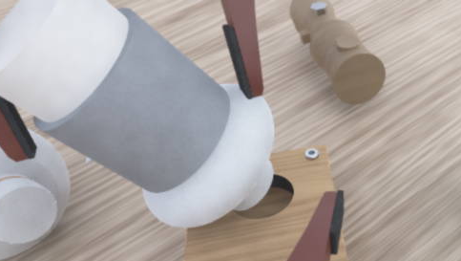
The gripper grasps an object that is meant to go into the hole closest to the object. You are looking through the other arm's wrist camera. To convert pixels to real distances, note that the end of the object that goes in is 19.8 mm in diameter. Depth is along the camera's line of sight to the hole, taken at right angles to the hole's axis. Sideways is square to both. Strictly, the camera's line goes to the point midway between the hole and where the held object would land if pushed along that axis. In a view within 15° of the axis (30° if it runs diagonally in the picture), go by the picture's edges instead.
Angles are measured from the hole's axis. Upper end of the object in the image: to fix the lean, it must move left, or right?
right

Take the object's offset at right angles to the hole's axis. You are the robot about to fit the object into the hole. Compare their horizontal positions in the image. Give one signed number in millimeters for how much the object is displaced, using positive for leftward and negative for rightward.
+2.4 mm

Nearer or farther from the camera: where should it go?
nearer

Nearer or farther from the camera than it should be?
farther
